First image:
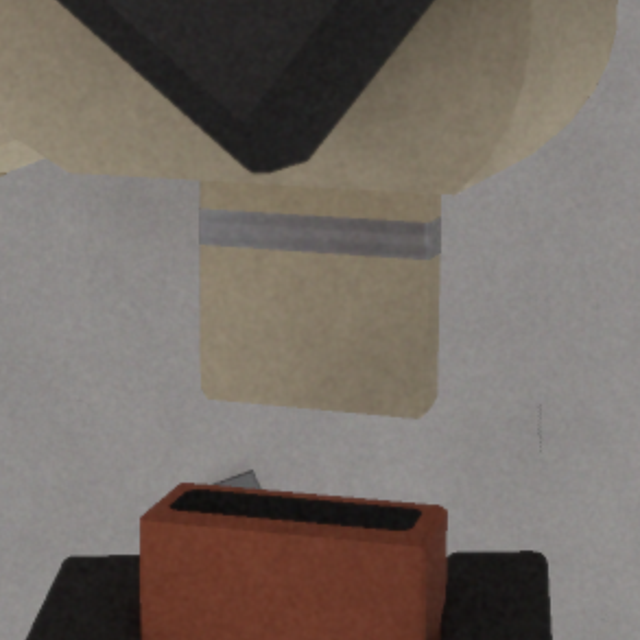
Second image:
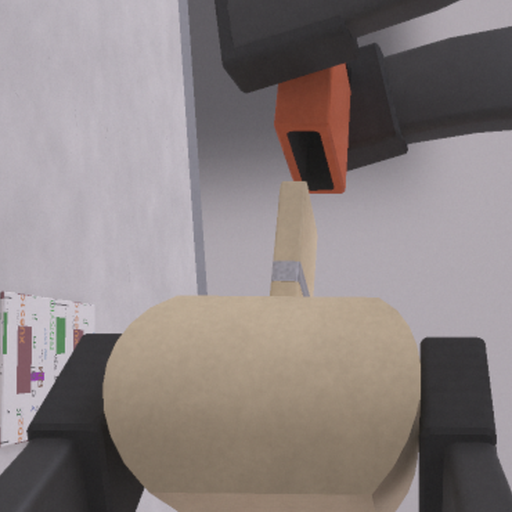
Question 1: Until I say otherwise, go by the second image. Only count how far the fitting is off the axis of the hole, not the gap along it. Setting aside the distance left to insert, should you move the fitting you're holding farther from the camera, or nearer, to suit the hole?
Farther

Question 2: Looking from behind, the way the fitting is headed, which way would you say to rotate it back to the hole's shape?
Counterclockwise.

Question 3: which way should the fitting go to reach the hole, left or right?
right

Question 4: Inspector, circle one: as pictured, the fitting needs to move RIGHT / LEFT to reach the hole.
Right
